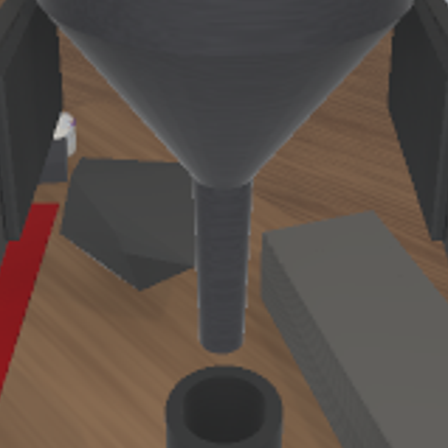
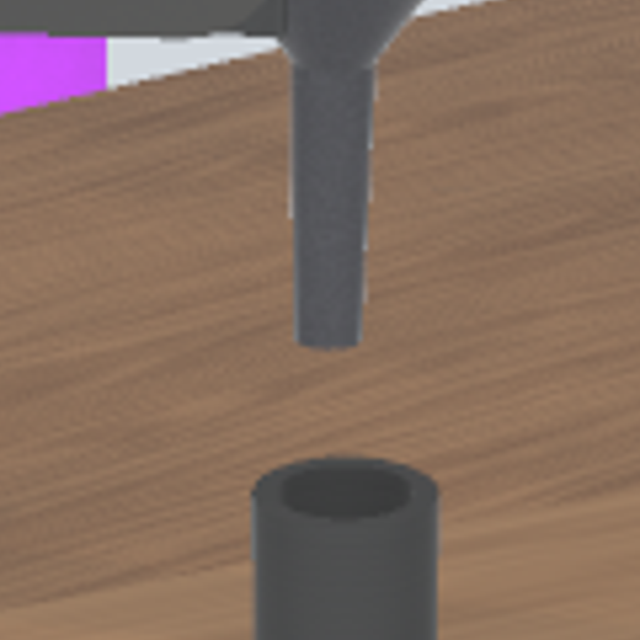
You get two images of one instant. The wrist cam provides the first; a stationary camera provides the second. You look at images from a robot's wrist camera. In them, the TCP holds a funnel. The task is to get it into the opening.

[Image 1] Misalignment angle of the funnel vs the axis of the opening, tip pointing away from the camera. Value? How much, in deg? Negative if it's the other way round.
-1
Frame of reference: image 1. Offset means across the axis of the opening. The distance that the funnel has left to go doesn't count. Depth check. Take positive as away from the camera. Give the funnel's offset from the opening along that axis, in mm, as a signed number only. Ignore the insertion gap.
-2
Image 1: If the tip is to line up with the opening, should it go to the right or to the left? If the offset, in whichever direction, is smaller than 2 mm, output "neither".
neither
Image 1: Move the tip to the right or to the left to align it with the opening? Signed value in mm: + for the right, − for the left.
0
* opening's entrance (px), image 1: [224, 408]
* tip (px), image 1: [221, 338]
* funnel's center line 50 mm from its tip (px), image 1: [223, 86]
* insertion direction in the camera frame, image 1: [0.00, 0.92, 0.40]
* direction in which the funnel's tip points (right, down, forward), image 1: [-0.01, 0.93, 0.38]
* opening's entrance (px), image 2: [345, 492]
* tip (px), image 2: [327, 337]
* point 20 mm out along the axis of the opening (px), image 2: [345, 333]
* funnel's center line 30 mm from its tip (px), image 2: [332, 94]
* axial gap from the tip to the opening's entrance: 19 mm
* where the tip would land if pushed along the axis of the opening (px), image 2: [328, 488]
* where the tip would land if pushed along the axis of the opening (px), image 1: [221, 417]
